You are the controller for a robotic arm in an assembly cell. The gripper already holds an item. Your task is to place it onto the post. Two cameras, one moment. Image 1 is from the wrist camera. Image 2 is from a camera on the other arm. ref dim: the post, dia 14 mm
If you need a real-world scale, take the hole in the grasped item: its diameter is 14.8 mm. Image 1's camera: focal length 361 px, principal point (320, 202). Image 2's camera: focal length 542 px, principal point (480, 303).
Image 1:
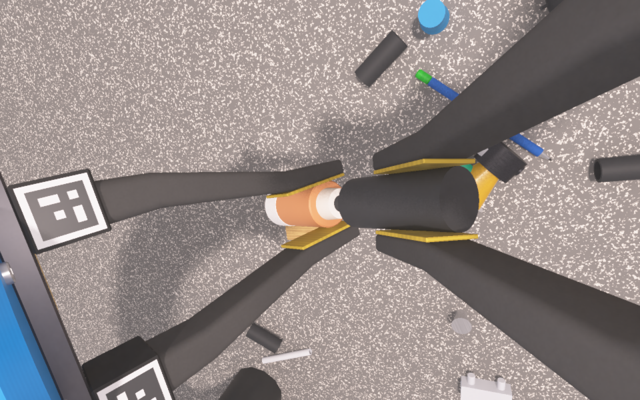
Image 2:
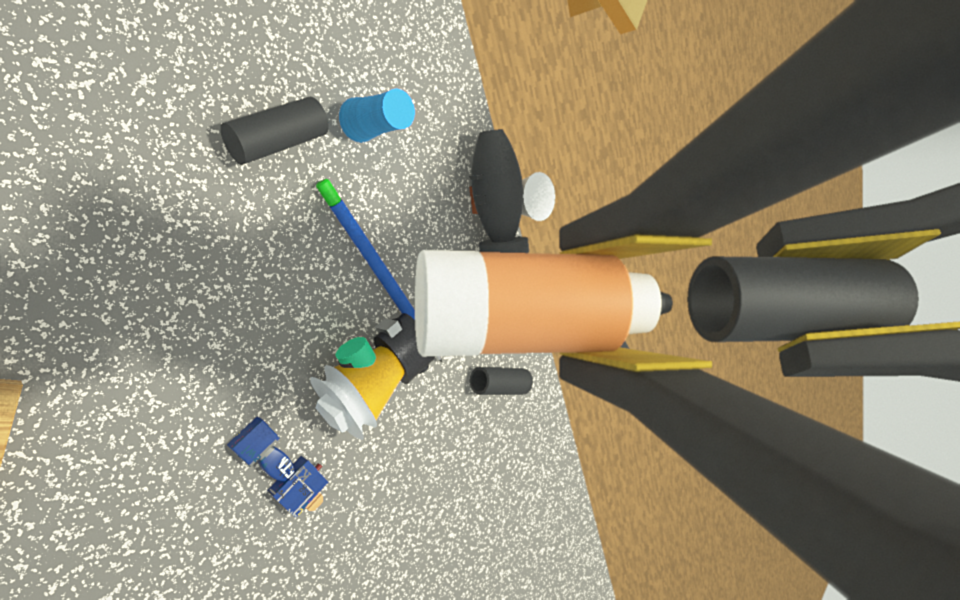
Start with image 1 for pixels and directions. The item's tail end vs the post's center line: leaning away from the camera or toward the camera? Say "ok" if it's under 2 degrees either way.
ok
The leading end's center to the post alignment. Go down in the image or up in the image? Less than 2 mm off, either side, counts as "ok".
ok
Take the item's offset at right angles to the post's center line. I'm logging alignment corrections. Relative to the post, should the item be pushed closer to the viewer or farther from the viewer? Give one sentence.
It should be pushed farther from the viewer.
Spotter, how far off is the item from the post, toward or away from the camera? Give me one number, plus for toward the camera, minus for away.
+3.1 mm
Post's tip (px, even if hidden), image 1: (348, 203)
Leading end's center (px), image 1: (356, 202)
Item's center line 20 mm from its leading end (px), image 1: (396, 201)
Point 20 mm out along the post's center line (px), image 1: (384, 201)
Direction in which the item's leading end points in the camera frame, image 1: [-0.58, 0.03, 0.82]
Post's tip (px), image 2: (667, 303)
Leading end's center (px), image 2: (711, 299)
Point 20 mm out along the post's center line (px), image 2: (747, 303)
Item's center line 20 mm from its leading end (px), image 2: (790, 299)
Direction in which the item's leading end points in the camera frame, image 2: [-0.98, 0.00, -0.20]
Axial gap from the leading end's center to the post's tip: 8.6 mm
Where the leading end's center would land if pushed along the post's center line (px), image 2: (675, 299)
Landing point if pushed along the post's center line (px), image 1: (342, 203)
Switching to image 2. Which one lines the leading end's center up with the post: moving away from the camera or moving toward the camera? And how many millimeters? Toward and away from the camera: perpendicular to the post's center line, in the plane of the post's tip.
3.0 mm away
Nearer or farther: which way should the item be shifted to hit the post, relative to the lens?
Farther
